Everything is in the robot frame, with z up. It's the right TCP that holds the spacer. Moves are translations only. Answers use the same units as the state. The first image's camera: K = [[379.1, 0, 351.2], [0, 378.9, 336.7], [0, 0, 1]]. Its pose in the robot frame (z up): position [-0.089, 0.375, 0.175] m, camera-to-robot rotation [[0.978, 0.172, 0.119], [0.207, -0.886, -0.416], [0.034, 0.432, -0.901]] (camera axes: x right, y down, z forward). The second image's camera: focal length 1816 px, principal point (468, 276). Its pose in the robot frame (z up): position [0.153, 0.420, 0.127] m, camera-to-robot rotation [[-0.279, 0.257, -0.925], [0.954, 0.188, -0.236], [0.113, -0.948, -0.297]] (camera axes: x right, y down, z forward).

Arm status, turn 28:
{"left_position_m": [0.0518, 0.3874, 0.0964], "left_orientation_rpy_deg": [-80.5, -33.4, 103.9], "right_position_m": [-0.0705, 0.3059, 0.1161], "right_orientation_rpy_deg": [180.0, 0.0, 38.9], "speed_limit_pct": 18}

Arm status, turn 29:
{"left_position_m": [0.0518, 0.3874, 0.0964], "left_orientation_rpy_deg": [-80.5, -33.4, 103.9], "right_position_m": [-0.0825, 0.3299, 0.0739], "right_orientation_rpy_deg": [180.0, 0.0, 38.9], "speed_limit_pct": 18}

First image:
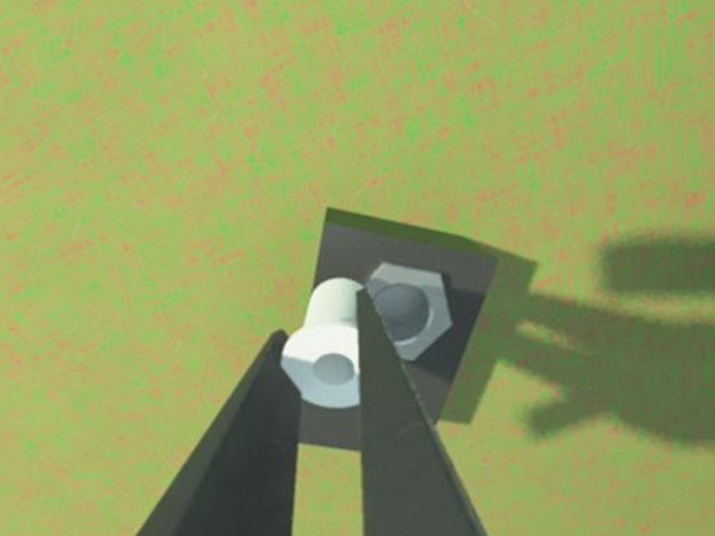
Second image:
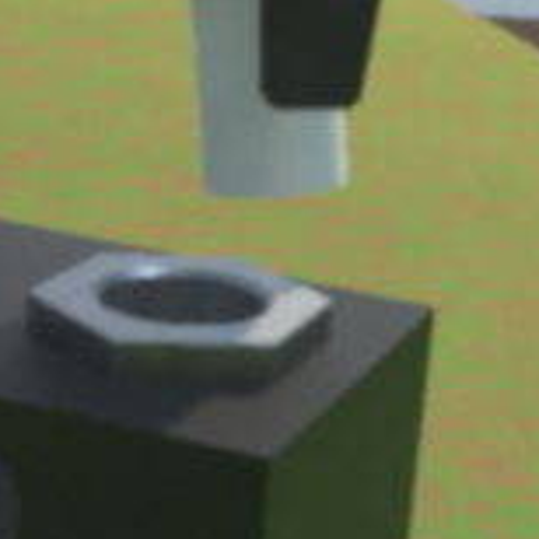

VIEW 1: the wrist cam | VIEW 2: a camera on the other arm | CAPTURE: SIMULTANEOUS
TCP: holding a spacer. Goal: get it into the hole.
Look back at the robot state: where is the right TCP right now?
[-0.0825, 0.3299, 0.0739]
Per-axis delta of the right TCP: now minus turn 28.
[-0.0120, 0.0240, -0.0422]
